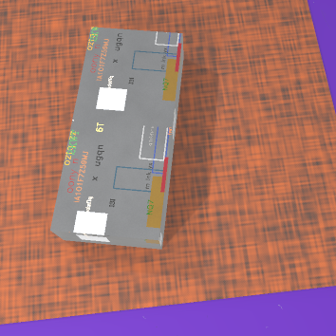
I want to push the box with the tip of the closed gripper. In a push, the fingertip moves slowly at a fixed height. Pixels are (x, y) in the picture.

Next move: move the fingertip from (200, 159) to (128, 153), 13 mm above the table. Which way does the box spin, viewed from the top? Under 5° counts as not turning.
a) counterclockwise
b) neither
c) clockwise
c
